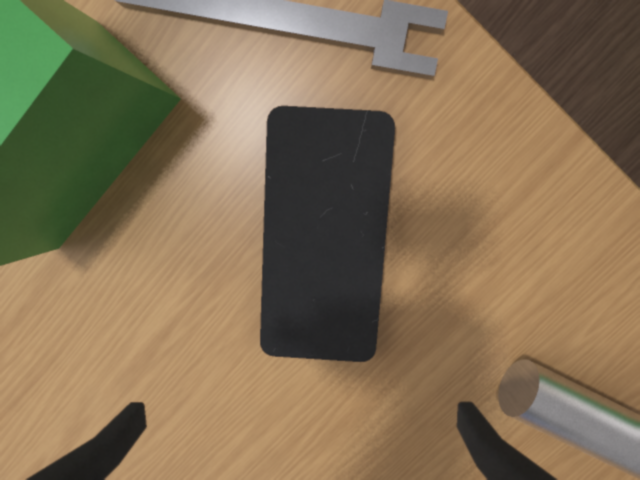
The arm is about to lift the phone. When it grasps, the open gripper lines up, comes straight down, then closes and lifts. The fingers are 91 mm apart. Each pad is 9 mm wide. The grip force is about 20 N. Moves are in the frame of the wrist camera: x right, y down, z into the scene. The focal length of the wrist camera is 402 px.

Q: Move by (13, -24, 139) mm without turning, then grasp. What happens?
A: It's held firmly, and lifts cleanly.

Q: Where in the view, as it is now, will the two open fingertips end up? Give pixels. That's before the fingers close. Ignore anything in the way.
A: (259, 284) and (402, 282)

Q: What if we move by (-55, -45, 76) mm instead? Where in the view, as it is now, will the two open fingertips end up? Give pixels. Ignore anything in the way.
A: (99, 254) and (287, 252)

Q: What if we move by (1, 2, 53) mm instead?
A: (202, 367) and (416, 366)
